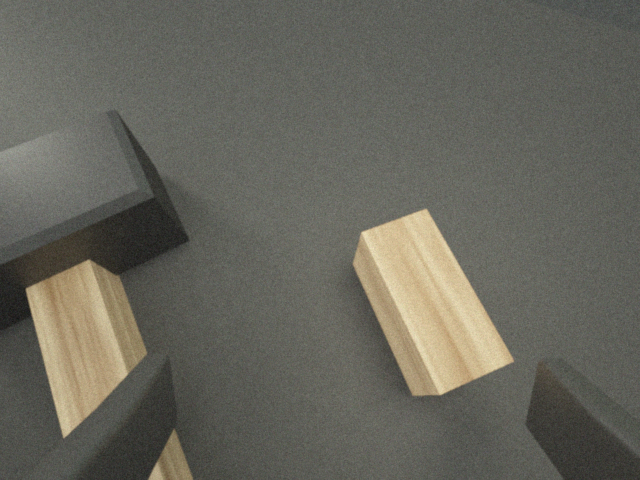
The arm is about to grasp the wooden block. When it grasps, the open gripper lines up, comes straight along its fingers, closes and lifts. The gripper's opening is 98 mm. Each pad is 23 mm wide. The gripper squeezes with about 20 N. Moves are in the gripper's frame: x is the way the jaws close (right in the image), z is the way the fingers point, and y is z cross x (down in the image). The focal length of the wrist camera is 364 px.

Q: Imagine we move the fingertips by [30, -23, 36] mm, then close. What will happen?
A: It's held firmly, and lifts cleanly.
